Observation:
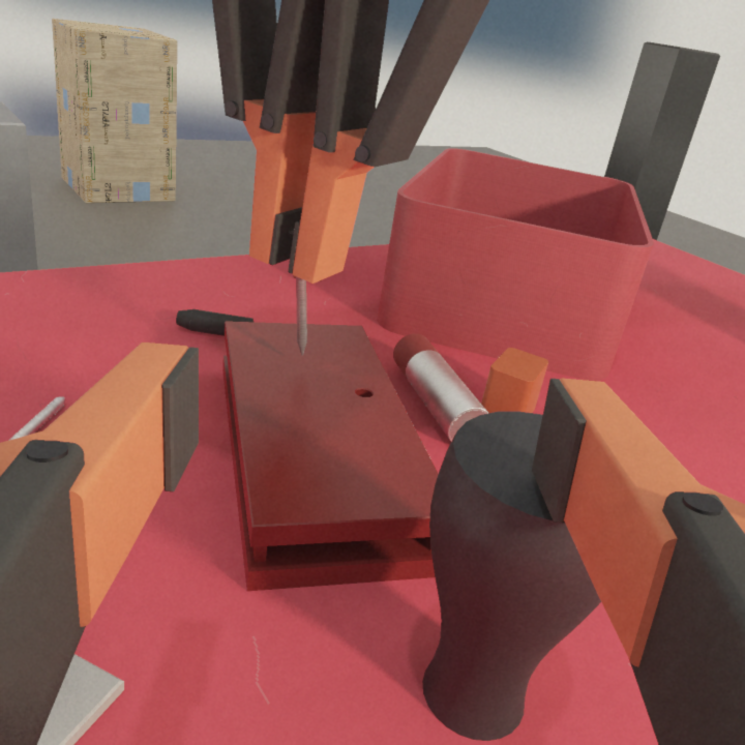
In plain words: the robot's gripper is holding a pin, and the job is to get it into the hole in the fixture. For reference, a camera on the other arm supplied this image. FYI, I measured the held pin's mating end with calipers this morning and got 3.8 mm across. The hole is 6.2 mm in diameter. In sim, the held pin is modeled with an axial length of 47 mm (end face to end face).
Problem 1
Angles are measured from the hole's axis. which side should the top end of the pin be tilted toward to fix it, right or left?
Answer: right
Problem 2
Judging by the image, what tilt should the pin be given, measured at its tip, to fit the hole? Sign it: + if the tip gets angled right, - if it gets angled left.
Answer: -7°
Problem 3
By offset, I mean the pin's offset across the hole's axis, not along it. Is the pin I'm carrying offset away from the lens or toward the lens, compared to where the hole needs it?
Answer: It's offset away from the lens.
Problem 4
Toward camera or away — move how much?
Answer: 13.9 mm toward the camera.
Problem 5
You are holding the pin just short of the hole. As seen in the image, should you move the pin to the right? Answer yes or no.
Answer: Yes
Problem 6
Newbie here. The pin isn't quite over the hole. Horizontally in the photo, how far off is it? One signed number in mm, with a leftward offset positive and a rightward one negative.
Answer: +24.4 mm
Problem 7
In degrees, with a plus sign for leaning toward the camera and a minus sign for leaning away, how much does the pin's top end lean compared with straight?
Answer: -4°
